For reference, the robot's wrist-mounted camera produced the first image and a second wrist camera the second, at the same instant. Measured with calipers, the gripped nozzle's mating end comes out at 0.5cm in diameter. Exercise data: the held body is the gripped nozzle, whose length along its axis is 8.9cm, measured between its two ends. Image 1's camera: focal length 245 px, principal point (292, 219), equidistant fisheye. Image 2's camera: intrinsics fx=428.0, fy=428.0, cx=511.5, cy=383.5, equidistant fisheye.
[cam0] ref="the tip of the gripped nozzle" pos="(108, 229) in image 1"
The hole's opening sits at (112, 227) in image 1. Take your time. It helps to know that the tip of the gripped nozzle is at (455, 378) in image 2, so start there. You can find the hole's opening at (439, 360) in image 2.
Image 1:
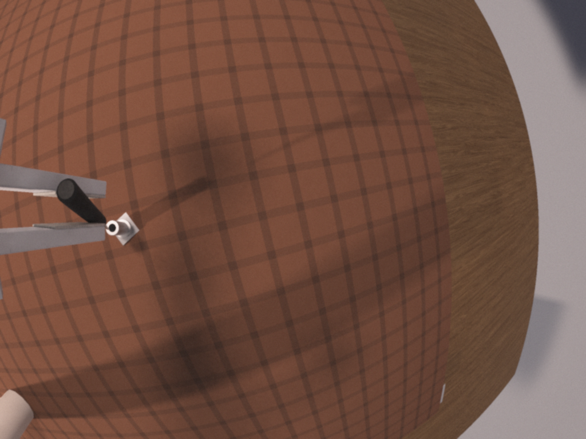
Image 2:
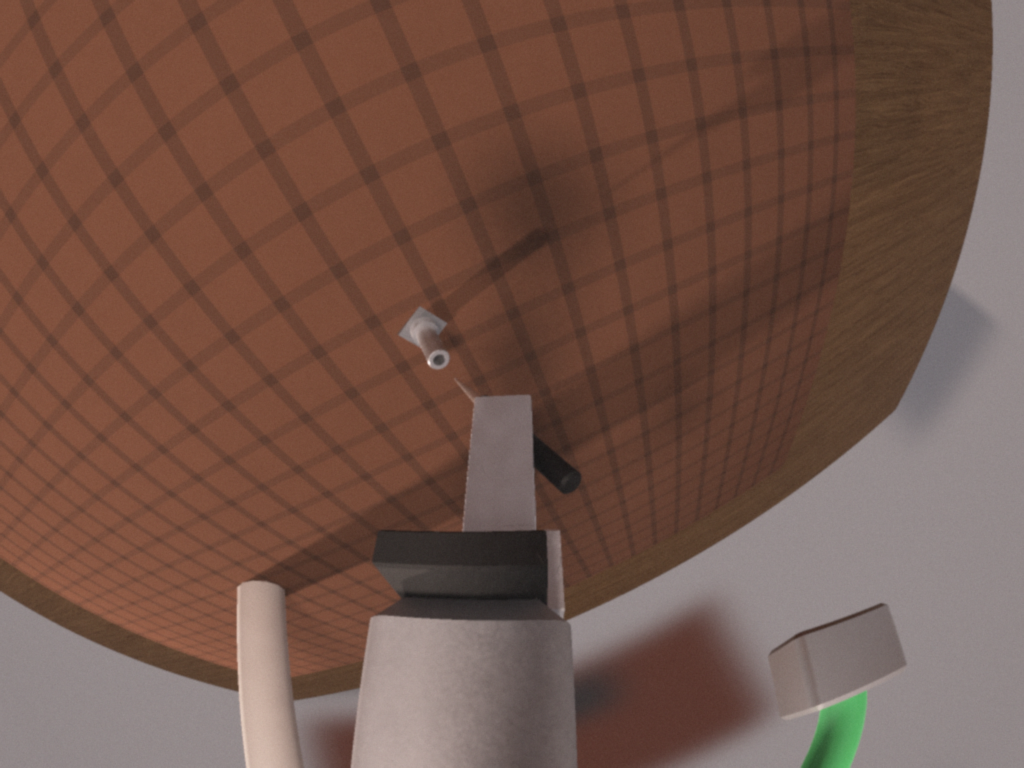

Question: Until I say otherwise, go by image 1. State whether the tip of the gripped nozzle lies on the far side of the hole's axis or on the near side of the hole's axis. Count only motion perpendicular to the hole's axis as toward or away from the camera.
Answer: near side
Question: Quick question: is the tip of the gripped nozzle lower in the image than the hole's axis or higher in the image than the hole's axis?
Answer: lower
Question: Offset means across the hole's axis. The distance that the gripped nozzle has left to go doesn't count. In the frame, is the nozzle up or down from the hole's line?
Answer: It's down from the line in the frame.
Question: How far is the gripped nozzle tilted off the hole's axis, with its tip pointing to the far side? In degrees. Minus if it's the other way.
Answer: +8
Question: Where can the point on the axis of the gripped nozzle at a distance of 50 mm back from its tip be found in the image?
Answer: (91, 214)
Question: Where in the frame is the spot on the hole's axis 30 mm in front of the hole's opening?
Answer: (98, 226)
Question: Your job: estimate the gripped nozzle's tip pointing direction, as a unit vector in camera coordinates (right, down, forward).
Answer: [-0.53, 0.18, 0.83]
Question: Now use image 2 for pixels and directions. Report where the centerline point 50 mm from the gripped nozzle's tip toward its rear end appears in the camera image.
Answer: (508, 427)
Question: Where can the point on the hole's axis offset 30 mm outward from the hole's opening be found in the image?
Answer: (456, 393)
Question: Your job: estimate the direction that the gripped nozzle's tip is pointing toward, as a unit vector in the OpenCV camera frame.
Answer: [-0.50, -0.37, 0.78]
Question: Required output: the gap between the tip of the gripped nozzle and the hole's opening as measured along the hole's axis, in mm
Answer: 17.3 mm
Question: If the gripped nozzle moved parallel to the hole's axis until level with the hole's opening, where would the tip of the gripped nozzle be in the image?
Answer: (445, 360)
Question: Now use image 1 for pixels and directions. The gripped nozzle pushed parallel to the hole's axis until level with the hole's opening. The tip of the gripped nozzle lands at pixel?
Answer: (115, 229)
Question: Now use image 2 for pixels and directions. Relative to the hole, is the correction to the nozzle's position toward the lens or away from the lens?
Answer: Toward the lens
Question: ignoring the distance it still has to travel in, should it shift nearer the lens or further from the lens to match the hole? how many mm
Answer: nearer the lens, 1.9 mm
